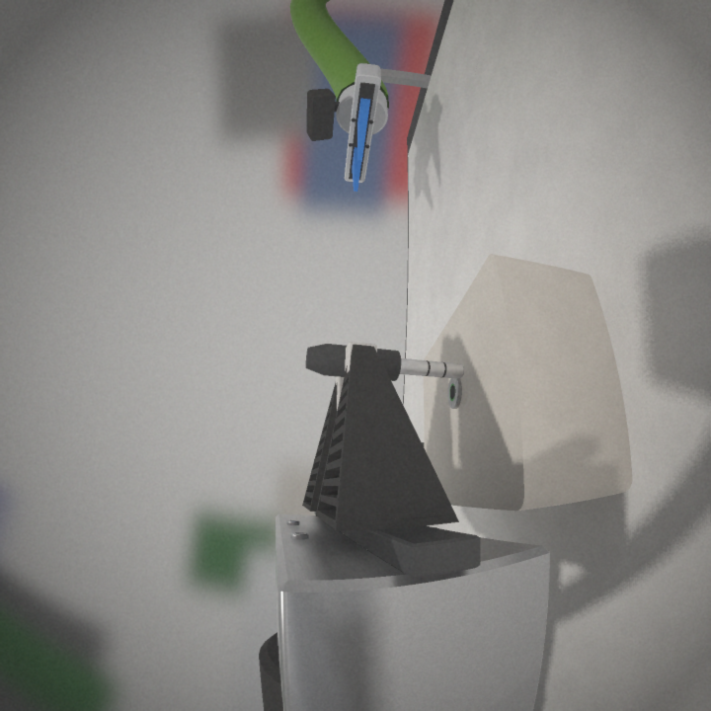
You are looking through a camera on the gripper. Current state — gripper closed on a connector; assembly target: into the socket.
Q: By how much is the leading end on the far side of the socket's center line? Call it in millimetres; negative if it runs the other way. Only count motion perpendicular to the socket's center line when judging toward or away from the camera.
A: -16

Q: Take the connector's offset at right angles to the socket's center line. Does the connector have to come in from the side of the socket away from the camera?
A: No

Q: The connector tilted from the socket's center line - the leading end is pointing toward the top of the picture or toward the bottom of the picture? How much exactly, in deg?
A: 1° down

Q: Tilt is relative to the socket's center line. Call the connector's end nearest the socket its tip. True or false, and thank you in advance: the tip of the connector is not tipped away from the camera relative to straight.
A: False

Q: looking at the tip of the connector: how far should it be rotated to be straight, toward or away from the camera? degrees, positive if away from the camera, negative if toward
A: -10°

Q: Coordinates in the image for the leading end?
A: (461, 371)

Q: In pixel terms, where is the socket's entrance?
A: (452, 392)

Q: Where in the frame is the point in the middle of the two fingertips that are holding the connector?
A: (355, 356)

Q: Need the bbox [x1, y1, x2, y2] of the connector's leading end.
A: [459, 366, 464, 376]

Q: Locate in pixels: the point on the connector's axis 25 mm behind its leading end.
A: (407, 366)

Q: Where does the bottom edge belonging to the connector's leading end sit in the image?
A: (461, 376)

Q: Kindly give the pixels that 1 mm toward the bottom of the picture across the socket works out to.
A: 2.1

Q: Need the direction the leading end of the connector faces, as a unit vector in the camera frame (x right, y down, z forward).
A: [0.97, 0.09, 0.22]

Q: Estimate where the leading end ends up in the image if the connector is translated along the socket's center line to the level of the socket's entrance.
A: (465, 371)
